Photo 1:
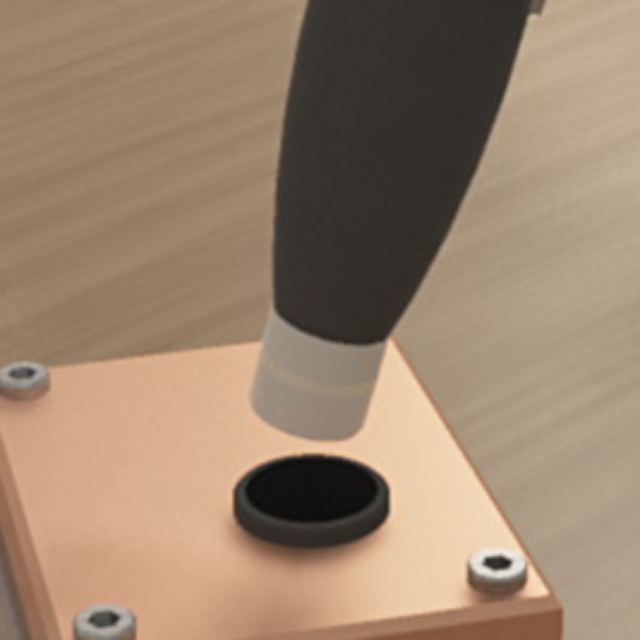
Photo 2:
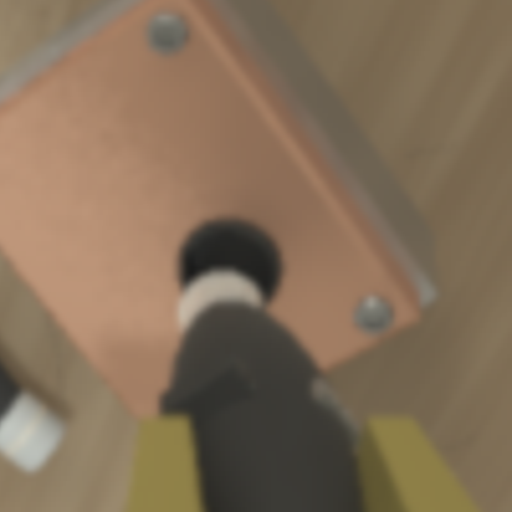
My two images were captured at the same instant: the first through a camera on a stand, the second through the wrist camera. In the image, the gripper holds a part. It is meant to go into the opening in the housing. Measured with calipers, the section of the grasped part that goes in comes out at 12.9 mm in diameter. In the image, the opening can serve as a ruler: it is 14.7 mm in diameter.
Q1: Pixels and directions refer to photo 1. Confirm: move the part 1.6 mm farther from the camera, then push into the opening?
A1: Not yet. Swing the part's tail end 14.9 degrees left, pivoting on its tip. Then make that move, and push it straight in.
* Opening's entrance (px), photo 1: [311, 489]
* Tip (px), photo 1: [305, 413]
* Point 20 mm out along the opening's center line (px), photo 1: [308, 325]
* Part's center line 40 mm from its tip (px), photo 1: [401, 66]
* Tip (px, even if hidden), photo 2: [220, 311]
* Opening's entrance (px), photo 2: [228, 272]
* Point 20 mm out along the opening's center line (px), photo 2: [211, 331]
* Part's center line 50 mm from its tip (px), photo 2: [263, 460]
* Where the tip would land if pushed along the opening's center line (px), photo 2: [229, 282]
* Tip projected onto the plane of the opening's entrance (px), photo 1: [306, 497]
